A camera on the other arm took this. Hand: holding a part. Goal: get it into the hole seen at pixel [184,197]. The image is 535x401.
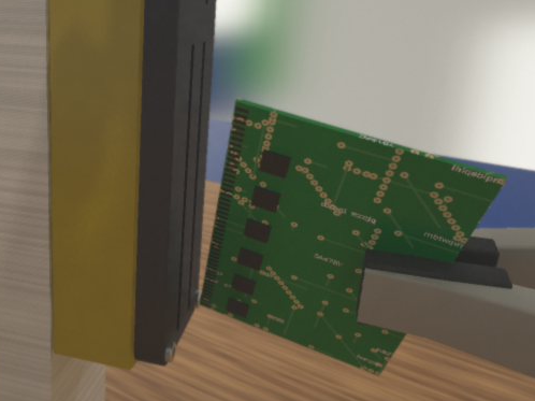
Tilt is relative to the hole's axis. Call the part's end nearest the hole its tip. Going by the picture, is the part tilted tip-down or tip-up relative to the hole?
tip-up
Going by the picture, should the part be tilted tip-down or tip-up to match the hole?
tip-down
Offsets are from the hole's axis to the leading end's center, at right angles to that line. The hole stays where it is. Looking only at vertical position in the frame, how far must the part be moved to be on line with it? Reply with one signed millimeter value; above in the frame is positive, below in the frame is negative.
+5.5 mm
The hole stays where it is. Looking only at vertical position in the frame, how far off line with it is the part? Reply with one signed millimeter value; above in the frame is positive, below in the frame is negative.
-5.5 mm
